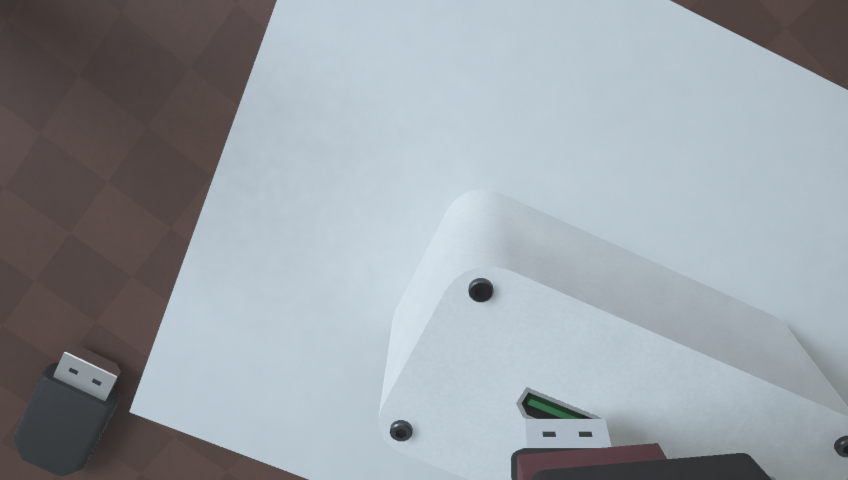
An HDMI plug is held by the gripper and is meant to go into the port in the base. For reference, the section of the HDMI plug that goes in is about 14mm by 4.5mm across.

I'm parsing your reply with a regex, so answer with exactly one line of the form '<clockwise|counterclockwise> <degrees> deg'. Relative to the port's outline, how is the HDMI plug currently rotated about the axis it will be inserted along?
counterclockwise 28 deg

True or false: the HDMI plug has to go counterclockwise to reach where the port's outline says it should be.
False.

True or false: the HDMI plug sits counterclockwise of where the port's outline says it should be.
True.

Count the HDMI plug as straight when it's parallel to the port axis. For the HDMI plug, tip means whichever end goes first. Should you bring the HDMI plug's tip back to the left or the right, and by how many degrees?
The left, 2°

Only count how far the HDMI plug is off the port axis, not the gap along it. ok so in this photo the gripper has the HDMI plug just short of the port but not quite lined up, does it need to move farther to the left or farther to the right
farther to the left

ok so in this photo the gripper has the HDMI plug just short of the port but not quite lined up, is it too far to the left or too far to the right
too far to the right

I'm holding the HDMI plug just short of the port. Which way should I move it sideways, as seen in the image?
Left.

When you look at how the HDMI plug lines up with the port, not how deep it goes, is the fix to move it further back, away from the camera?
Yes

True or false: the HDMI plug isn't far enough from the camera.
True
